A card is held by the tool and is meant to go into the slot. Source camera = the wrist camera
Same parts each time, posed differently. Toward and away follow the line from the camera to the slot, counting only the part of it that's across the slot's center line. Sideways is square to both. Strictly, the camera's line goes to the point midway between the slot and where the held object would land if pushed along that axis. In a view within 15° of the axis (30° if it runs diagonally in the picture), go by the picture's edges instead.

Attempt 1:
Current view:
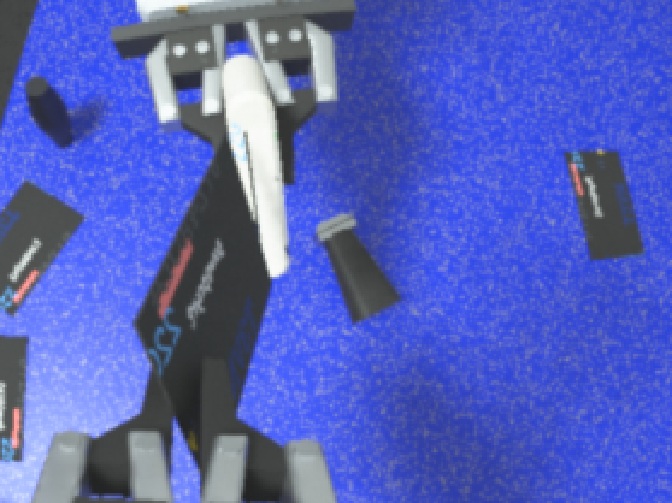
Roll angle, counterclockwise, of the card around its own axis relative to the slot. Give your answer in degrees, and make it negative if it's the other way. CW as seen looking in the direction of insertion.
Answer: 8.3
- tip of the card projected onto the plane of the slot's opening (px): (247, 187)

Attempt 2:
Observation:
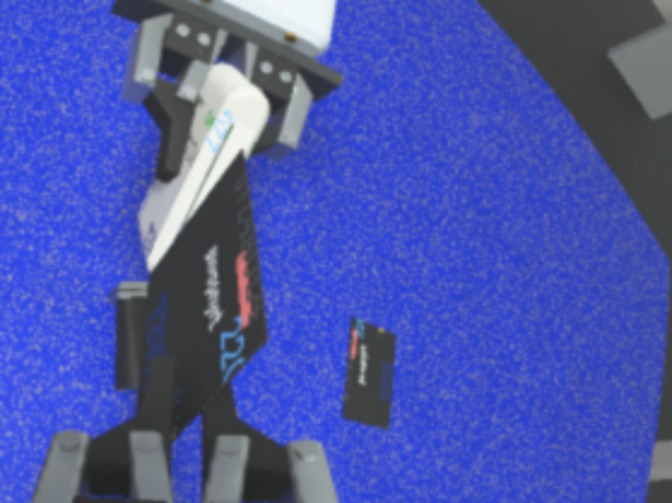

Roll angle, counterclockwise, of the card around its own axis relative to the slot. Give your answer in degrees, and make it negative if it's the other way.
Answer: -6.2

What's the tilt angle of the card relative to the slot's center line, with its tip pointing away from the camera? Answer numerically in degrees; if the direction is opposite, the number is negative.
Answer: -3.2
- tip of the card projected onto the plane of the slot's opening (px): (190, 208)

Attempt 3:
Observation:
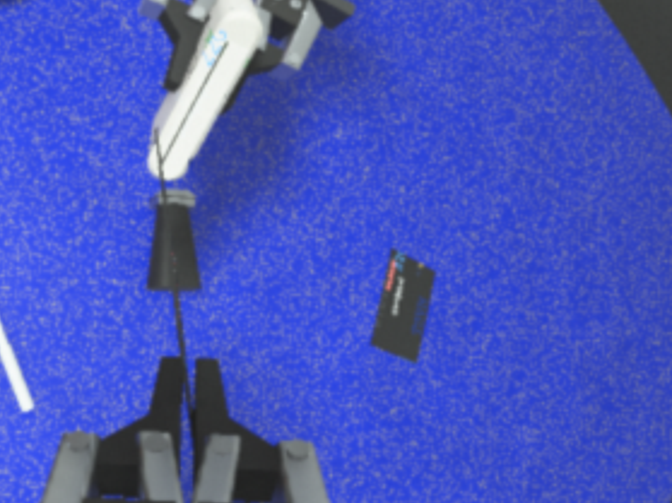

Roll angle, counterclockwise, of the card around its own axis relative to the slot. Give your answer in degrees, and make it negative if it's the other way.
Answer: 31.6

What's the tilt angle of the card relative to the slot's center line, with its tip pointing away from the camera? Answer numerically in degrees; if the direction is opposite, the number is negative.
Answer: -2.1
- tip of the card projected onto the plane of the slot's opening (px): (170, 149)

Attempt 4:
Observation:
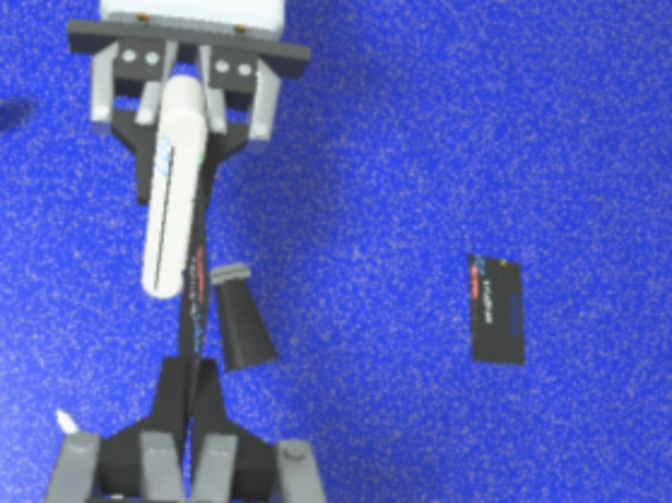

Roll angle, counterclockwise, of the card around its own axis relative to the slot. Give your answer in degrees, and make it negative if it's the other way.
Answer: 0.2

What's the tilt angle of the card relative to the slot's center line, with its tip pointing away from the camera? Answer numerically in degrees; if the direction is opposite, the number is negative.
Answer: 5.3
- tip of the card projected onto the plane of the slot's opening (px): (189, 229)

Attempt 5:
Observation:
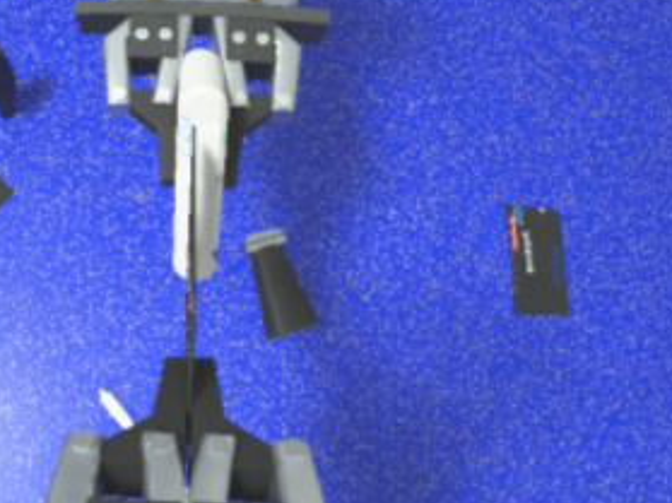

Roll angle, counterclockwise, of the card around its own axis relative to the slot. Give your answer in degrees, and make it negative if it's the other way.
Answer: 0.0

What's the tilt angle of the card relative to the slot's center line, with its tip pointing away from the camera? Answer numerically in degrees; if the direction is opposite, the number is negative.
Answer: 0.0
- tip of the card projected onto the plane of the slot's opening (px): (190, 203)

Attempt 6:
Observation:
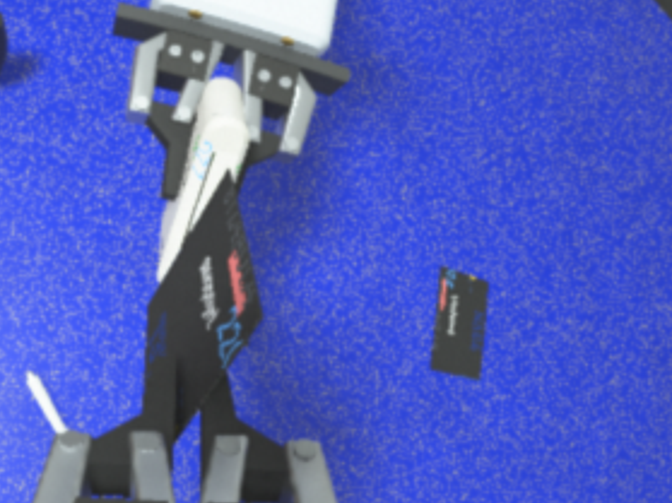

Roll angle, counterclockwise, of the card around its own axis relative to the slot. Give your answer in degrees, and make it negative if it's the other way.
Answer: -11.9

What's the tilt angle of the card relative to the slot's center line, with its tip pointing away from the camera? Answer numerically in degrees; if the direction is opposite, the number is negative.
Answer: 7.0
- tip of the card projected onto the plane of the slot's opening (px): (187, 216)

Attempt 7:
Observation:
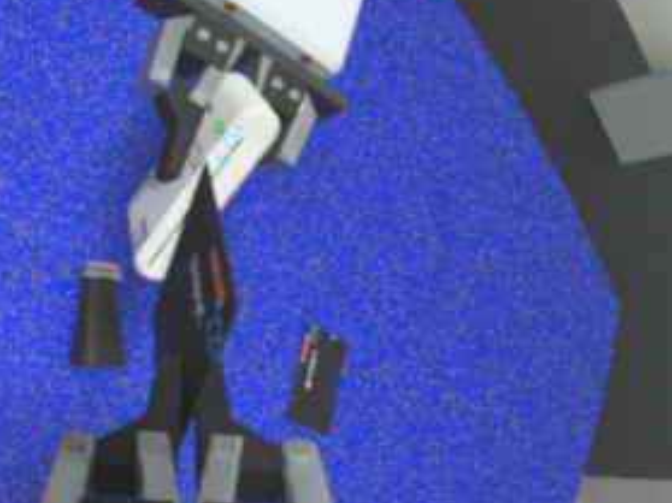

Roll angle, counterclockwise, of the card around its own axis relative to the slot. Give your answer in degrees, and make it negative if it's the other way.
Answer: 16.1

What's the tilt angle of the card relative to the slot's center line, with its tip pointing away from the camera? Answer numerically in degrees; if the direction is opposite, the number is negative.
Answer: 4.8
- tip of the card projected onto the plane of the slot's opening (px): (176, 227)

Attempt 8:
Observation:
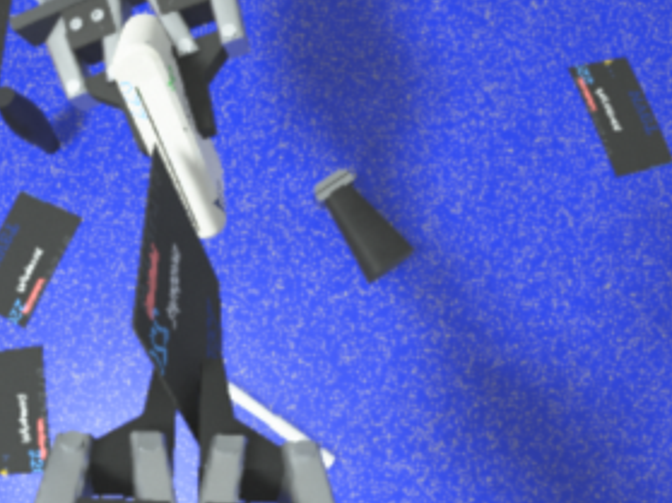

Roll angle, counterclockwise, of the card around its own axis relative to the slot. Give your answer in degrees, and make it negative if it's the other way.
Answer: 1.2

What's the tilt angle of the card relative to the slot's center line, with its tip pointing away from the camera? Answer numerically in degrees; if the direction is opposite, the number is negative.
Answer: 0.6
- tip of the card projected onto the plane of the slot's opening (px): (189, 202)
